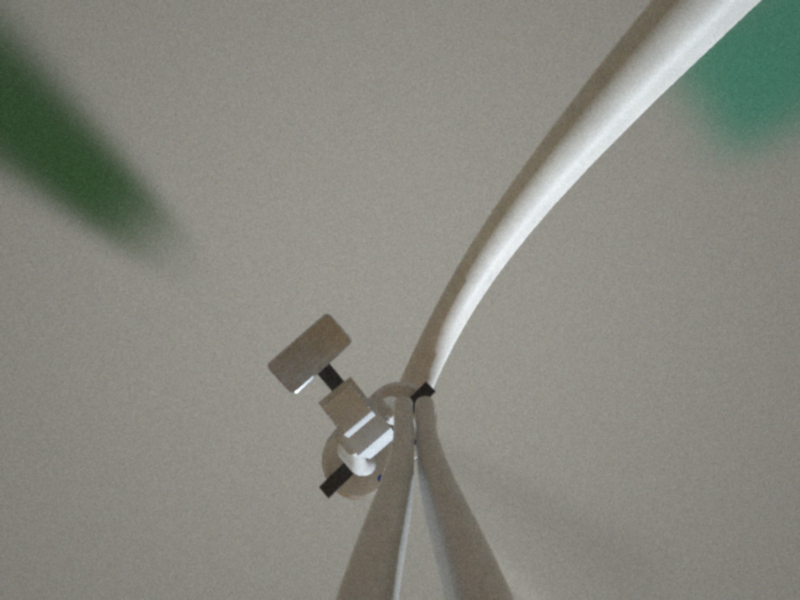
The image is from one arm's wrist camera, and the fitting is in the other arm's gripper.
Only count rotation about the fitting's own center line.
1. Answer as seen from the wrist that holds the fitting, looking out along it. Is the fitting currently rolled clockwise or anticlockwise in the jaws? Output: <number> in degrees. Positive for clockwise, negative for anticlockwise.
-4.3

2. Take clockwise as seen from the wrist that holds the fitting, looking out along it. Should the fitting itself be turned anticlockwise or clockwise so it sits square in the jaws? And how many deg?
4.3° clockwise

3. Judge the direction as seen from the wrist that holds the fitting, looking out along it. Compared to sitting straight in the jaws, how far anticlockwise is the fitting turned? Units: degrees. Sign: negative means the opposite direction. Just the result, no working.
4.3
